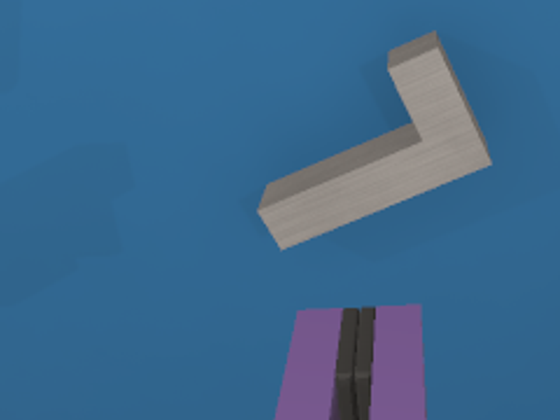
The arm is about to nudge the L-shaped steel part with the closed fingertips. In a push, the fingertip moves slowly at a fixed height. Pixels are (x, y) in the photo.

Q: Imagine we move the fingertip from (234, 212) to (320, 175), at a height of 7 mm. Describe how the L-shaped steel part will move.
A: It slides along with almost no turn.
